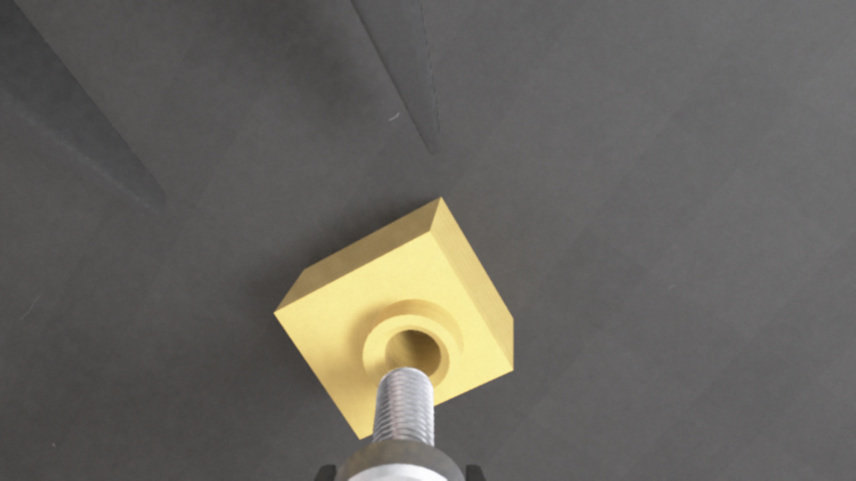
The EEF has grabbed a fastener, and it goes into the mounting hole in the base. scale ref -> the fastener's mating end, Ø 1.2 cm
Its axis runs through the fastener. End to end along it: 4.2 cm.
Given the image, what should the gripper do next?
Swing the fastener's tail end 6.0 degrees left, pivoting on its tip. Shift the fastener 5 mm closer to the camera. Then guide it straight in.

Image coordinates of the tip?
(405, 390)

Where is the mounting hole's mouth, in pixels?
(411, 359)

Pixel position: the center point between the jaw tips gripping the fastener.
(401, 476)

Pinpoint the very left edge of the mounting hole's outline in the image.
(383, 352)

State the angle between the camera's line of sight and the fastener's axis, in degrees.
30.9 degrees

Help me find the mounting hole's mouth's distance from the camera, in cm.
16.4 cm

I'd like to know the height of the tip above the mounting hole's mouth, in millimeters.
4 mm

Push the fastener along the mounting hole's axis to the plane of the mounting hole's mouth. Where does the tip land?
(407, 380)

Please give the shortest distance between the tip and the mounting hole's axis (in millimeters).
5 mm
